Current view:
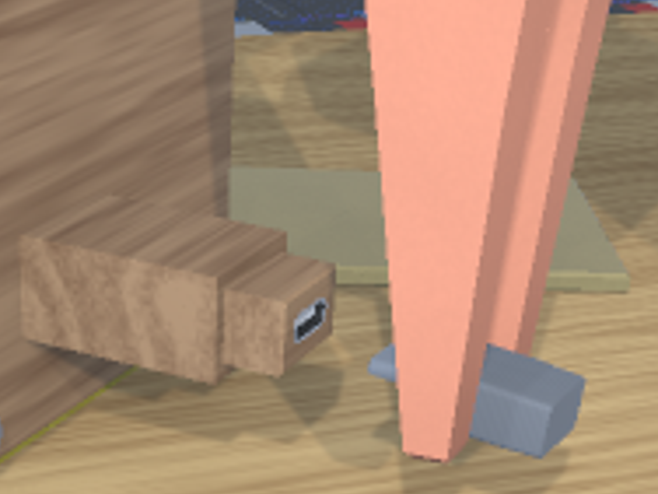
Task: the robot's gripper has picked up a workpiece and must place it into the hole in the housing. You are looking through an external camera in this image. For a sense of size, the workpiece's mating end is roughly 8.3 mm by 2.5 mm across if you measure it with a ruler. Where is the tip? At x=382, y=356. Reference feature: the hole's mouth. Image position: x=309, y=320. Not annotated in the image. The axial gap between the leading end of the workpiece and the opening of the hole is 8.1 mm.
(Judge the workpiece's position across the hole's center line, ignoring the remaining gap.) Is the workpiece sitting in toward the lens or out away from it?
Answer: out
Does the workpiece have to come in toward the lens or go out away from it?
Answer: in
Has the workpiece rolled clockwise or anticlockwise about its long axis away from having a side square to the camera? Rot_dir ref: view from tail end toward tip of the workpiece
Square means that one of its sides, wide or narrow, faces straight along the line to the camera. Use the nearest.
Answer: anticlockwise
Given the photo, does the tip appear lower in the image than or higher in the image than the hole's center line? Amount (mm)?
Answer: lower, 2.4 mm
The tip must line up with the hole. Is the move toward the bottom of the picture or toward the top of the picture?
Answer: up
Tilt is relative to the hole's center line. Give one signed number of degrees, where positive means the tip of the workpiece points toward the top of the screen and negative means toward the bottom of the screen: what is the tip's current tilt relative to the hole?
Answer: 5.3
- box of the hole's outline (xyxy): [294, 300, 324, 339]
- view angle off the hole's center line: 68.1°
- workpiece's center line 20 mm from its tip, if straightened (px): x=534, y=391
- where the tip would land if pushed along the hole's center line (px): x=323, y=343
